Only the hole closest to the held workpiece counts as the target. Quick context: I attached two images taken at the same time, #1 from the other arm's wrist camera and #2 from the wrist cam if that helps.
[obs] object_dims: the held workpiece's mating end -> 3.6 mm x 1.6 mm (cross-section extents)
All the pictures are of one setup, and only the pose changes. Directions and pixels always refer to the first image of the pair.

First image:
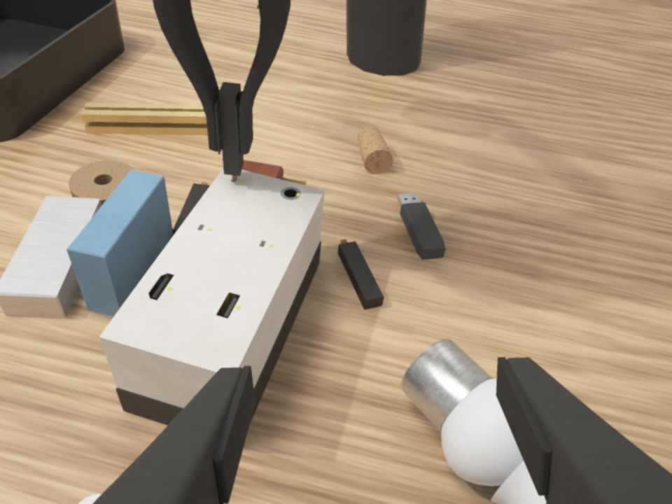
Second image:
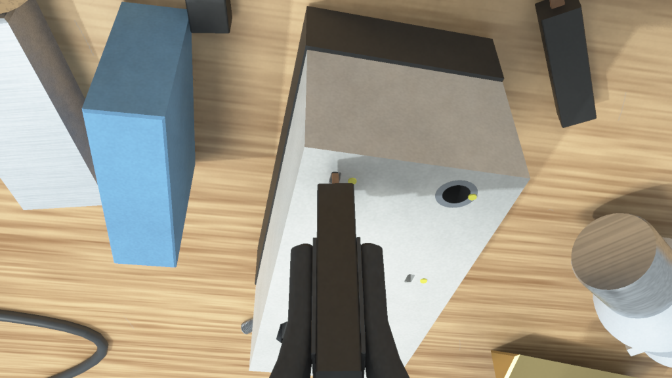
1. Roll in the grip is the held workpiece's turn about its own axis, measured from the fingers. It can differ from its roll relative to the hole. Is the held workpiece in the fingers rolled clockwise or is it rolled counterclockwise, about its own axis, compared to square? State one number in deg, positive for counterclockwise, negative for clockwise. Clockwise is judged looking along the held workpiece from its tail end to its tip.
0
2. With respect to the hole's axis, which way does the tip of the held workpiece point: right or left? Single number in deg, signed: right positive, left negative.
0
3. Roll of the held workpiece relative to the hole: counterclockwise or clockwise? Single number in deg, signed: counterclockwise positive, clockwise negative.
12
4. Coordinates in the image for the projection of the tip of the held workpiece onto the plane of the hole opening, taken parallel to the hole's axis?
(234, 179)
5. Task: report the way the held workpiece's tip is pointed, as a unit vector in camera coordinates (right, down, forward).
[-0.08, 0.71, 0.70]

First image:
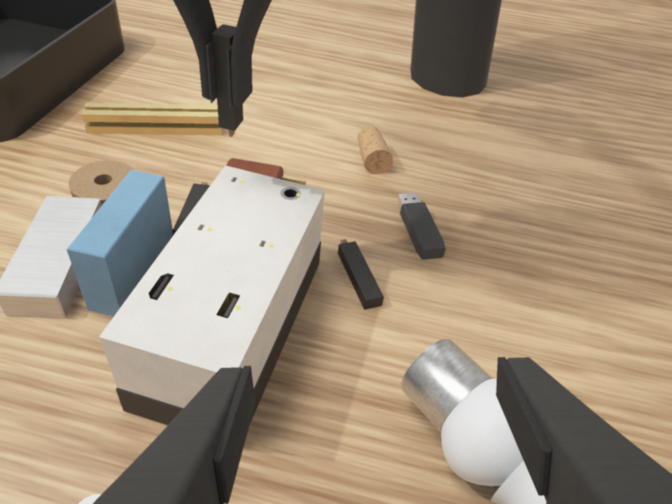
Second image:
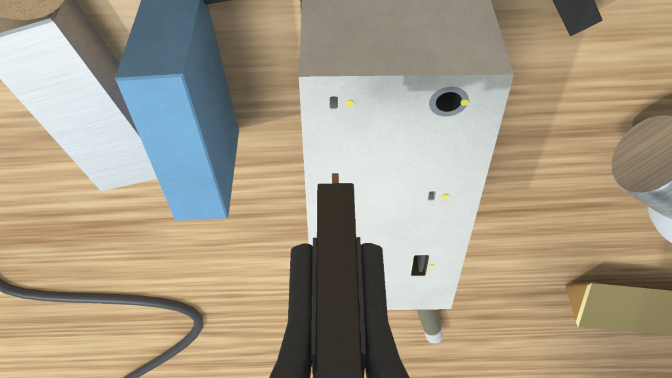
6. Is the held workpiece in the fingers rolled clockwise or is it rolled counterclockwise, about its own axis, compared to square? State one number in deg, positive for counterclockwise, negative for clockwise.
0
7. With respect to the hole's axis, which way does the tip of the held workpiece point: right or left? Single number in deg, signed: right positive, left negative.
0
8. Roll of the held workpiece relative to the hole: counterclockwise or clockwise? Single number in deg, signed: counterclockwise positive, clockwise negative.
0
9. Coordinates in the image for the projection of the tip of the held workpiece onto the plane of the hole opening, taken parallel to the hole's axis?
(234, 179)
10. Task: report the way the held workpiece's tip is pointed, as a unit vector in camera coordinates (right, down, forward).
[-0.08, 0.71, 0.70]
